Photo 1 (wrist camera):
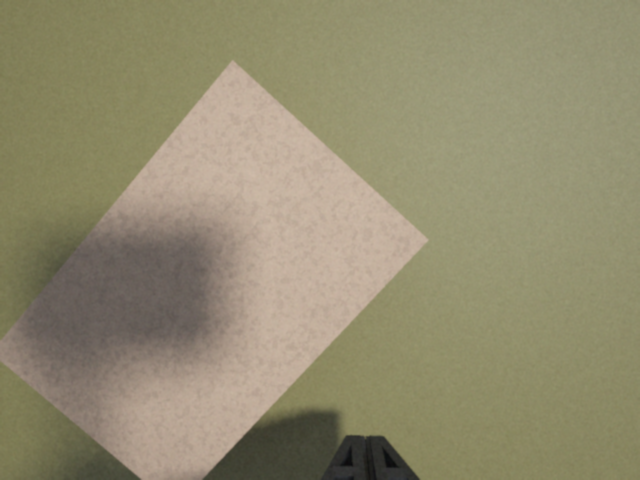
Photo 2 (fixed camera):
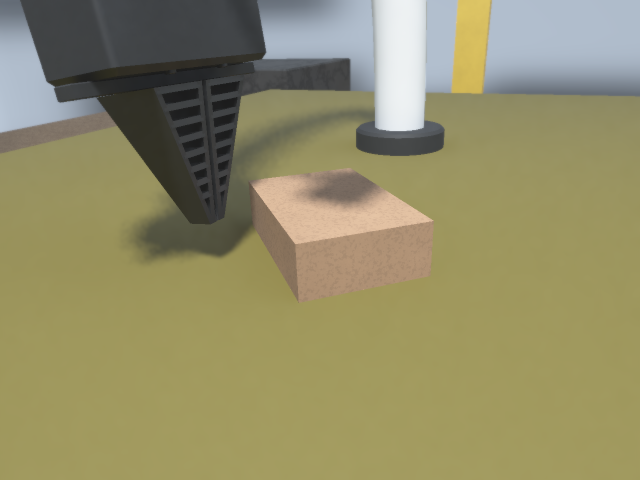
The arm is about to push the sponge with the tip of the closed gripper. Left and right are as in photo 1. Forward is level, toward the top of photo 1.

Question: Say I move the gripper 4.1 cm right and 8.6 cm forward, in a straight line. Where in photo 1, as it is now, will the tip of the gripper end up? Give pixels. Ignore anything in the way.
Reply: (523, 157)

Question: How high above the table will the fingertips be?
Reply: 2.5 cm

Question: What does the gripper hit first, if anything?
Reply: Nothing
